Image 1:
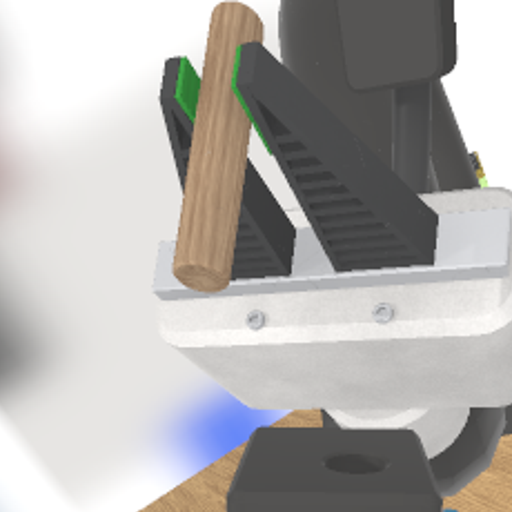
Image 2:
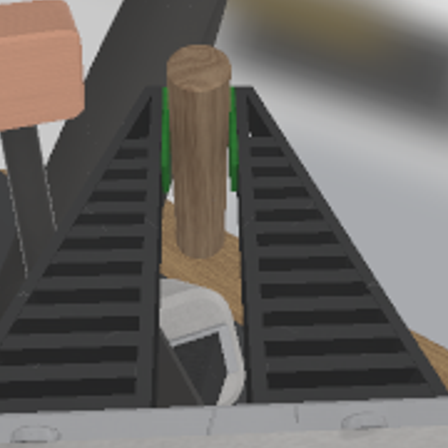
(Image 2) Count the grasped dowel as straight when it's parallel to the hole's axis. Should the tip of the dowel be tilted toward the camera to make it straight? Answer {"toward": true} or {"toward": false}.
{"toward": true}
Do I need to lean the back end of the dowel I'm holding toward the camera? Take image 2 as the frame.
No.
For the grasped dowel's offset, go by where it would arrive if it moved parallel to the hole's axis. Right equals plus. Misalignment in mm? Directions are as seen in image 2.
28.5 mm
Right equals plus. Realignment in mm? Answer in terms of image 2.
-28.5 mm
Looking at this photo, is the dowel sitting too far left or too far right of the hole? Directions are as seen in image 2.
It's sitting too far right.
